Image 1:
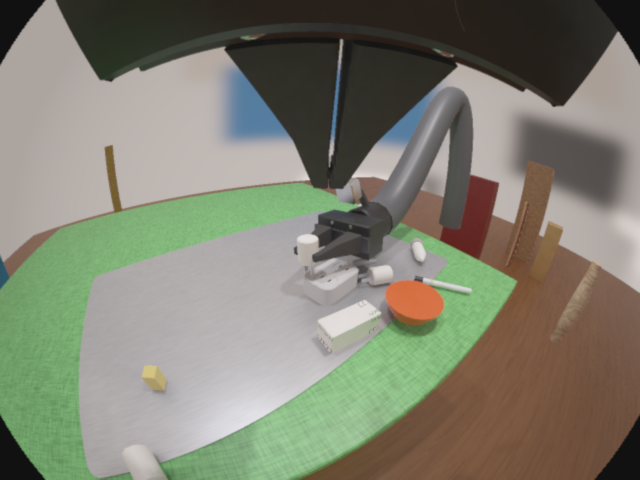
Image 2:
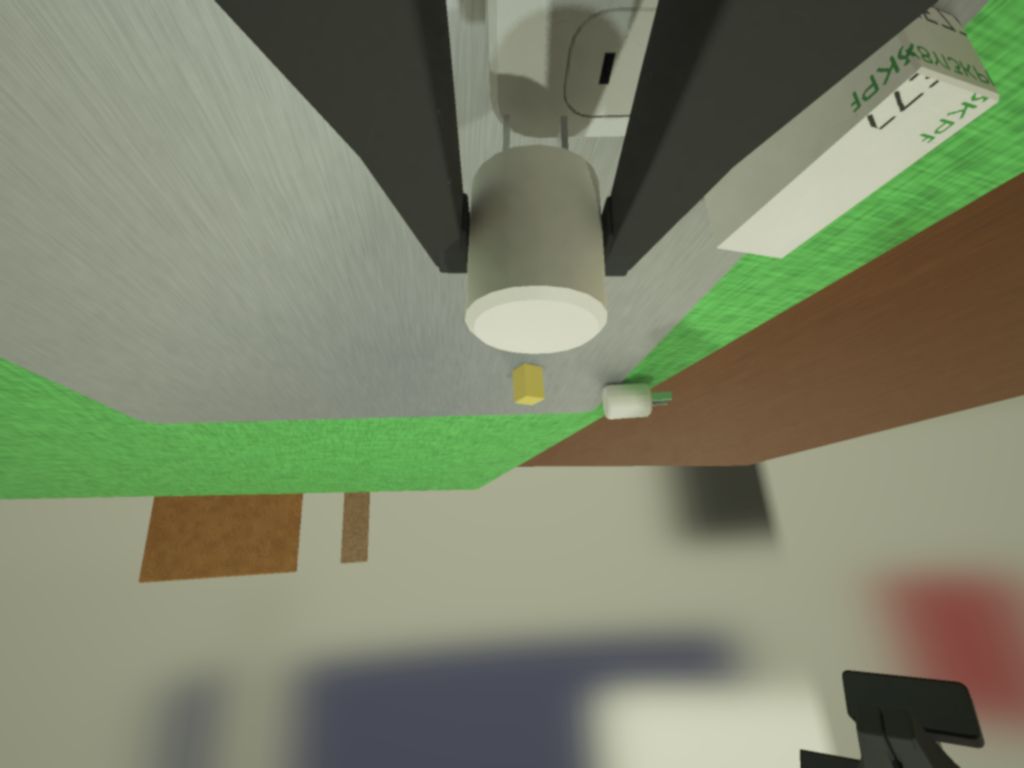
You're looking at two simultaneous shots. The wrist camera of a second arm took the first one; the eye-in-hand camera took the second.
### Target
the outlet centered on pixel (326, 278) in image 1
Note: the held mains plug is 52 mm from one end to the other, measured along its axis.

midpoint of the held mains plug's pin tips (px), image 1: (309, 272)
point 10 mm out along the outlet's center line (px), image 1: (326, 272)
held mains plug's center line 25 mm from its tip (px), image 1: (308, 256)
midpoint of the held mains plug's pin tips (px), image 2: (534, 125)
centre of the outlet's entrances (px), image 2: (636, 68)
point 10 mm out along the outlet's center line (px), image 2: (643, 102)
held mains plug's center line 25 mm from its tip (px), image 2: (535, 216)
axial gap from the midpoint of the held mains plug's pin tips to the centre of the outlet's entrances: 4.4 mm
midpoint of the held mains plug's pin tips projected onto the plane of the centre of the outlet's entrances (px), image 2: (533, 111)
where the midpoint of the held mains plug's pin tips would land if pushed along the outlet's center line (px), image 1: (309, 275)
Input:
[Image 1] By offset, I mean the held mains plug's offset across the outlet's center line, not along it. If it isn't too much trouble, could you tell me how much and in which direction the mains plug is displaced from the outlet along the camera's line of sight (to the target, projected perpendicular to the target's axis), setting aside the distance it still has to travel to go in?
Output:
6.9 mm away from the camera
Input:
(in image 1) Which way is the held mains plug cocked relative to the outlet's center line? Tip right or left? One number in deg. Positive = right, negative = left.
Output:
3
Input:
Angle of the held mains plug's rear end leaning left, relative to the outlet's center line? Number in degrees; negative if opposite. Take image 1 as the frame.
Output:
3
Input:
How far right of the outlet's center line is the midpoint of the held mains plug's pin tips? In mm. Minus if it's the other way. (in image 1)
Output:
-22.7
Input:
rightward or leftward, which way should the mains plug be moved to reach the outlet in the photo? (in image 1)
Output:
rightward
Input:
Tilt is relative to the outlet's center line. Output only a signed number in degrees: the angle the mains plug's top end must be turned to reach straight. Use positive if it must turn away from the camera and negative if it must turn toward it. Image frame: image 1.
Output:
-2
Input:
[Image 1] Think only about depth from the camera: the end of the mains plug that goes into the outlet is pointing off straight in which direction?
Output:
Toward the camera
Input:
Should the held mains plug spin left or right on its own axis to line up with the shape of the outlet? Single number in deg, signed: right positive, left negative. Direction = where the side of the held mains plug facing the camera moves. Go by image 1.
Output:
0
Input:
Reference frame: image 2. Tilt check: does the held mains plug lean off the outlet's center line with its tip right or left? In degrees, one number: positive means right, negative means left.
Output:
4
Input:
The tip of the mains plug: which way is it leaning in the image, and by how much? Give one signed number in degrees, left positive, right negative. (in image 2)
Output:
-4°
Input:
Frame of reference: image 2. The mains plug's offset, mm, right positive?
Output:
-23.5 mm
